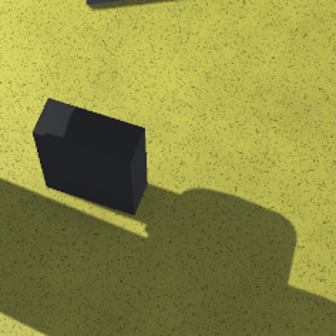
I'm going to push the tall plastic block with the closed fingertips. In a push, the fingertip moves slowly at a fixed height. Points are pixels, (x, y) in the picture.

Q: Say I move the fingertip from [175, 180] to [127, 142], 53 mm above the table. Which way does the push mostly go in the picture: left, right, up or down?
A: left

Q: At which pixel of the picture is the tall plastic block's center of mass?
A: [93, 158]

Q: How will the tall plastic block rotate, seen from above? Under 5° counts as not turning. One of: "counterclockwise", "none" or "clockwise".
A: counterclockwise
